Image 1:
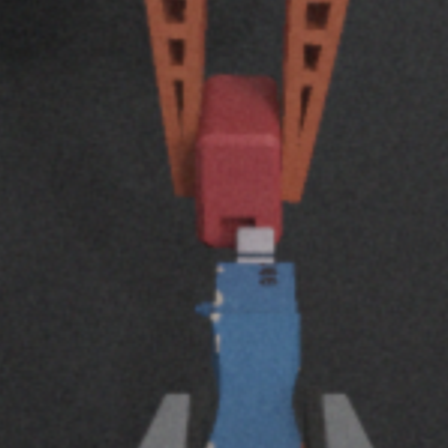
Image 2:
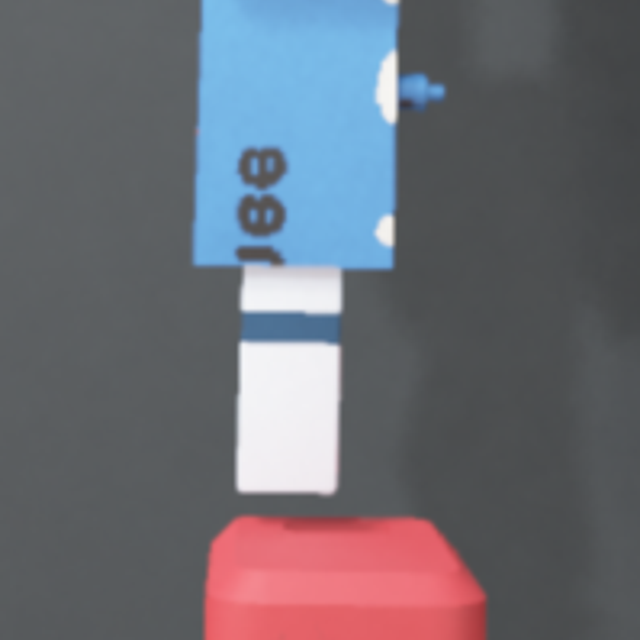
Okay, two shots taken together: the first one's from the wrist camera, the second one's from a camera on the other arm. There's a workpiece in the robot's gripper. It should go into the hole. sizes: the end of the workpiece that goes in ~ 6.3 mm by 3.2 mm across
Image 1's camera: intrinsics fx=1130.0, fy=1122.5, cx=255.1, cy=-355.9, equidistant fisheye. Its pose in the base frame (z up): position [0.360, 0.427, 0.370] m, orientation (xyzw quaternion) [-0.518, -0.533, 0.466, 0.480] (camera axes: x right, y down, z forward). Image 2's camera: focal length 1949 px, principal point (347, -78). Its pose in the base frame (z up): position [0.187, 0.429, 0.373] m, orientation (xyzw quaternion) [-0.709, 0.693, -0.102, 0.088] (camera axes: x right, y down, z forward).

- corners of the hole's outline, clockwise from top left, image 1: (219, 216), (256, 217), (256, 233), (220, 233)
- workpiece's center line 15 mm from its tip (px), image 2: (292, 252)
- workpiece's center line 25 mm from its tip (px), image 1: (255, 308)
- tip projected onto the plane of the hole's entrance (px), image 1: (255, 230)
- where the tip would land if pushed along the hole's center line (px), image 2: (285, 524)
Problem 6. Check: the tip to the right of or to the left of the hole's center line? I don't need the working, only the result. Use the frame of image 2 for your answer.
left
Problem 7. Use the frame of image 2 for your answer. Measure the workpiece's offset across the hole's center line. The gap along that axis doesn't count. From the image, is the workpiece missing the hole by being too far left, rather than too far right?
Yes
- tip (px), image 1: (255, 235)
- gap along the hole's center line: 2 mm
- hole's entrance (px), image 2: (336, 527)
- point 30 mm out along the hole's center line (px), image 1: (235, 311)
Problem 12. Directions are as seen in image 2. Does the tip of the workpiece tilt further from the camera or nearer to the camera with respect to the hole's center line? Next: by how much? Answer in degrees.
0 deg
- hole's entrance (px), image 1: (238, 225)
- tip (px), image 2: (286, 488)
